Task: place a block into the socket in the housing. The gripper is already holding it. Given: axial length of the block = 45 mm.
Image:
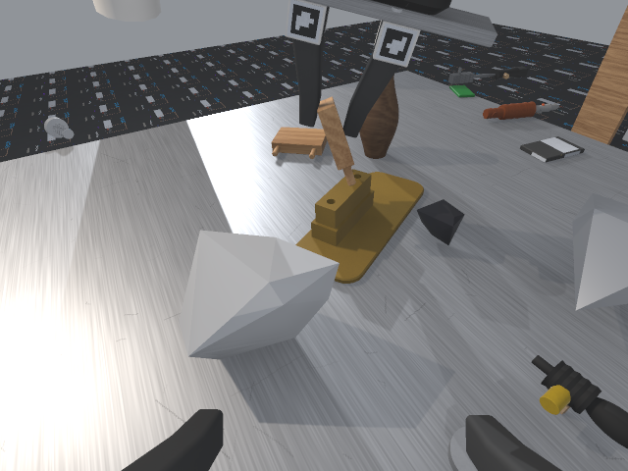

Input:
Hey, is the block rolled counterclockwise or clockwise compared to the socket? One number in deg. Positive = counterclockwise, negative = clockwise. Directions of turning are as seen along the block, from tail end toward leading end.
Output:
35
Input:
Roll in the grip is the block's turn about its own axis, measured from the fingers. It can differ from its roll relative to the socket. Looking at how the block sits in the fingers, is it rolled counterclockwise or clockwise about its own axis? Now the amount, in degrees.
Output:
4° counterclockwise
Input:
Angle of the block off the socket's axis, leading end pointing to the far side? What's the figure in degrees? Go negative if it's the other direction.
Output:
-13
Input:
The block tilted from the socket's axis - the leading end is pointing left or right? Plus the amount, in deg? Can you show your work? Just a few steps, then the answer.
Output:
Leading end at (350, 176)
30 mm back along its center line: (334, 129)
If it were straight, that would be at (352, 129)
The difference has a component of 17.8 px left
At about 1.75 px/mm, that's 17.8 / 1.75 = 10.2 mm
Its tail end leans asin(10.2 / 30) = 20° that way, so its leading end points right
Answer: 20° right
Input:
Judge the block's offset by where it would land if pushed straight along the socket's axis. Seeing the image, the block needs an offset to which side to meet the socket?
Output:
The left
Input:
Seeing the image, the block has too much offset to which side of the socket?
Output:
The right
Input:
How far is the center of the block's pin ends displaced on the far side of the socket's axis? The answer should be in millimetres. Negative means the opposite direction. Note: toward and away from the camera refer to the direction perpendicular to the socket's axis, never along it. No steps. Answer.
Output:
6.3
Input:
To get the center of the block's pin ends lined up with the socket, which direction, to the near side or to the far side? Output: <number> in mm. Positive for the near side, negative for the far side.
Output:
6.3
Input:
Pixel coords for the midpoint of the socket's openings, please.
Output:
(344, 188)
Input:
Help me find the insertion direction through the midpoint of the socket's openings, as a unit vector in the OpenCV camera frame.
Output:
[0.03, 0.76, 0.65]
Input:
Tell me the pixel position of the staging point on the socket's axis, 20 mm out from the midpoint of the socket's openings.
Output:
(345, 159)
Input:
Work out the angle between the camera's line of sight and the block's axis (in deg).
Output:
73
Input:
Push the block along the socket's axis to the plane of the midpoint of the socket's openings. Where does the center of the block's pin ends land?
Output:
(350, 182)
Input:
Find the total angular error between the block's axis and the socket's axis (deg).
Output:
23
